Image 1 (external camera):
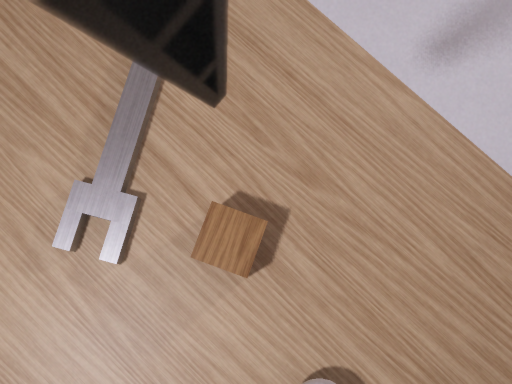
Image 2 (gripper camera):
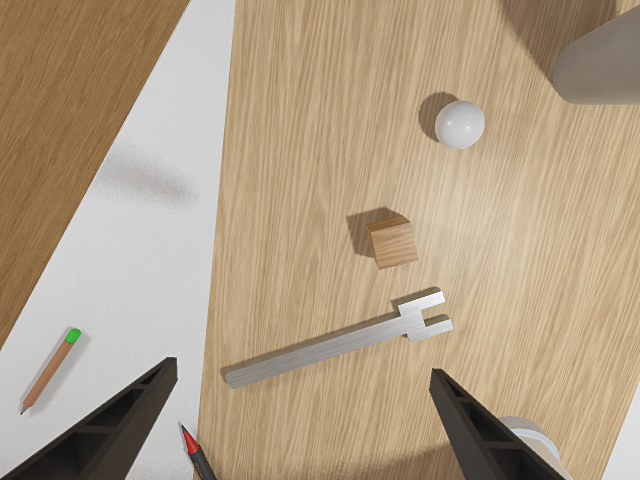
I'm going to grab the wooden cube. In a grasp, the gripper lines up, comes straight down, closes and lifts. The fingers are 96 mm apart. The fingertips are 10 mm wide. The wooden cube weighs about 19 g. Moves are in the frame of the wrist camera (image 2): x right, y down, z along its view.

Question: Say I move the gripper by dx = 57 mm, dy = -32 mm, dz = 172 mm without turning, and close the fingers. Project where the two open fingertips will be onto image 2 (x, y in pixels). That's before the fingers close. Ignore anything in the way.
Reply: (323, 260) and (440, 266)

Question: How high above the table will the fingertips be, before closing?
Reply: 18 mm

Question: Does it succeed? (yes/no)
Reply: no
